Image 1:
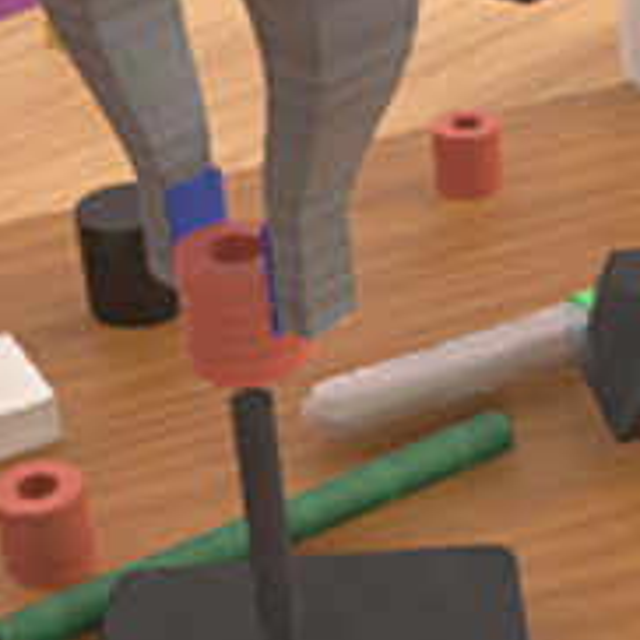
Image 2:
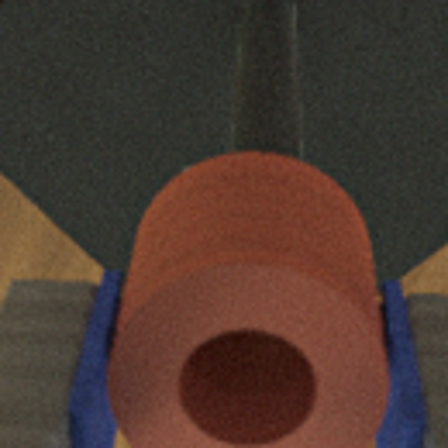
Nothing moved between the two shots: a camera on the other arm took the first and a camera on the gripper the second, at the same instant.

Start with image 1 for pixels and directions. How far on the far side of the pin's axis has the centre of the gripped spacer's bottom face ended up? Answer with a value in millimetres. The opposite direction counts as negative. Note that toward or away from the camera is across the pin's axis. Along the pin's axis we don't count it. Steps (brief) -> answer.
Image 1: leading end at [250, 356], pin at [251, 399]
Image 2: leading end at [252, 261], pin at [264, 217]
Let g be the gap along the axis, d the offset away from image 1's camera, and s the offset to the right in image 1
s ≈ 0.6 mm
In image 1 it looks 6.2 mm out along the axis: 0.85 g + 0.53 d = 6.2
In image 2 it looks -0.9 mm across the axis (right is positive): 0.74 d - 0.67 s = -0.9
Solving: g = 7.7 mm, d = -0.7 mm
=> -0.7
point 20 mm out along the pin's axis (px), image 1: [236, 282]
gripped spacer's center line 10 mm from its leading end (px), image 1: [242, 298]
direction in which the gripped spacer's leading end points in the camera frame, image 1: [0.08, 0.85, 0.52]
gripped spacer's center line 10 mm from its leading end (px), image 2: [249, 325]
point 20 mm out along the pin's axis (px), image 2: [262, 342]
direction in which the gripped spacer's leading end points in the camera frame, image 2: [0.04, -0.51, 0.86]
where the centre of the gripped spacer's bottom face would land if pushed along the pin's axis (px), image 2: [254, 218]
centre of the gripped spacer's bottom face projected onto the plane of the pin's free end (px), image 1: [255, 400]
